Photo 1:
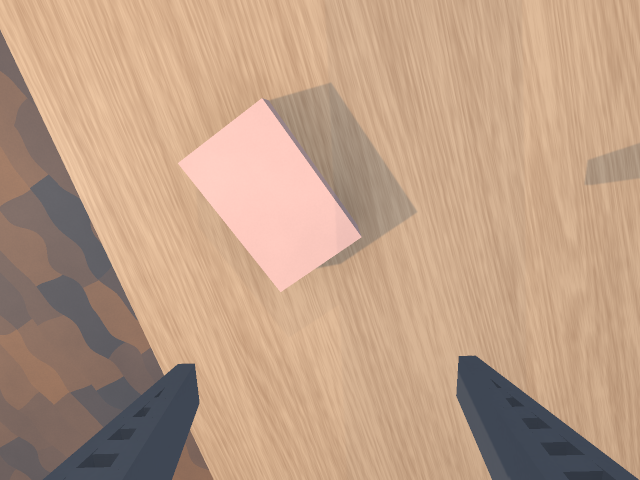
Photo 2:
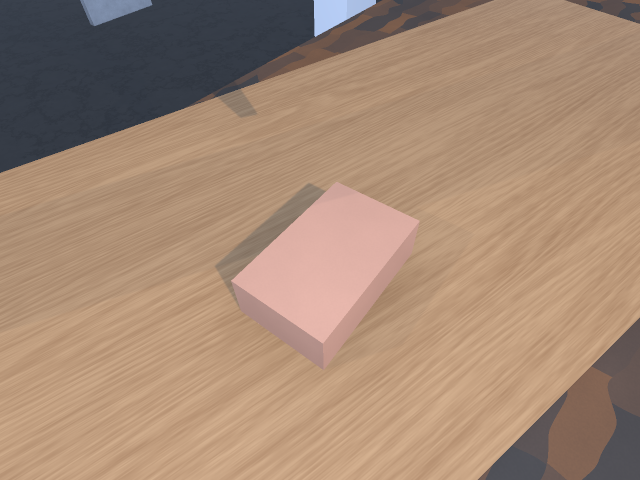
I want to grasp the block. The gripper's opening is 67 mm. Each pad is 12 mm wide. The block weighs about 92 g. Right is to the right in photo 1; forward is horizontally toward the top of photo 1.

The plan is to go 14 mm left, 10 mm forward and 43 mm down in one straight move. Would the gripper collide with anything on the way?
No
